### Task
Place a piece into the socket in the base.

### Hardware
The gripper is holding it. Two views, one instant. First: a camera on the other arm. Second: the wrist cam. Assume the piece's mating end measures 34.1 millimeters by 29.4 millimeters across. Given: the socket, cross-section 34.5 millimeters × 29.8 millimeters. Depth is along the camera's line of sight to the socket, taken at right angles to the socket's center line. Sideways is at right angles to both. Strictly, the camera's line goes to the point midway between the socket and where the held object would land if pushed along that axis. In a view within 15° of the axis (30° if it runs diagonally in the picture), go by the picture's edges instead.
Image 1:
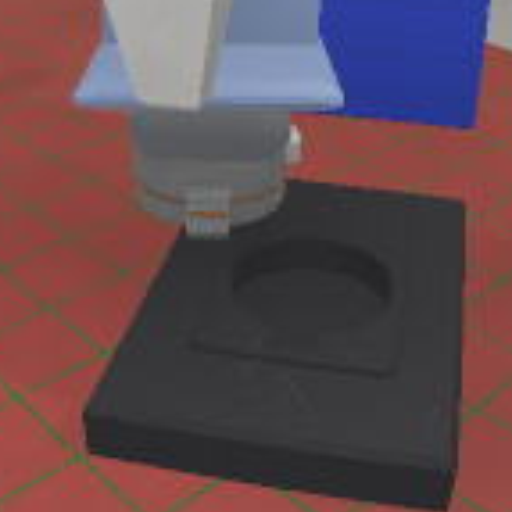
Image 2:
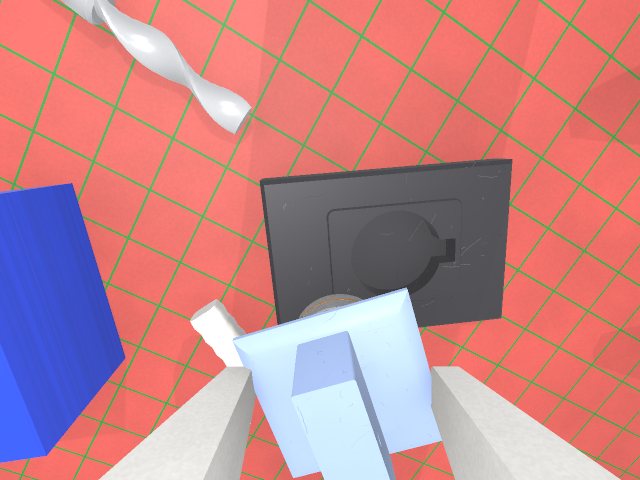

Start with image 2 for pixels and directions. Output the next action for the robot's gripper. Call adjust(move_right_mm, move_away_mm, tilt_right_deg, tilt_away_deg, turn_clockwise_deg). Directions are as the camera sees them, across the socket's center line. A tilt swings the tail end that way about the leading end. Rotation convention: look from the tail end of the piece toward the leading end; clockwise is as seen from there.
adjust(28.2, -14.0, 4, 1, 13)

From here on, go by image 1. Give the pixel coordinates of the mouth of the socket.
x=311, y=282

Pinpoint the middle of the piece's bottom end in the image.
x=209, y=195

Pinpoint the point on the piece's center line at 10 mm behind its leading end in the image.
x=210, y=148

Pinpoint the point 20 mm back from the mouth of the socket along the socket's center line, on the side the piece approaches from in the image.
x=317, y=181

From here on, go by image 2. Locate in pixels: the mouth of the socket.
x=396, y=255

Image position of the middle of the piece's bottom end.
x=339, y=333

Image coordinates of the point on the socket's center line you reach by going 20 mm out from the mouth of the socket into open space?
x=418, y=278

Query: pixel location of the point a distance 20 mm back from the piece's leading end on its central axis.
x=343, y=372

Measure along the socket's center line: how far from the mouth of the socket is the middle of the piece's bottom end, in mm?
3 mm

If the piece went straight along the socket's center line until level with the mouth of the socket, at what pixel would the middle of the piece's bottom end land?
x=338, y=327

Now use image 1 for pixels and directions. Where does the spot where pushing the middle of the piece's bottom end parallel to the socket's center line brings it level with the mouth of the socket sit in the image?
x=210, y=209

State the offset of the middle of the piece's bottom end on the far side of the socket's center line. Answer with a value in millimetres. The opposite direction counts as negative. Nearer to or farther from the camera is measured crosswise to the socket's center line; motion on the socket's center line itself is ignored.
+25

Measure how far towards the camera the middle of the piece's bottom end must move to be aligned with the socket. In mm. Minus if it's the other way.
+25
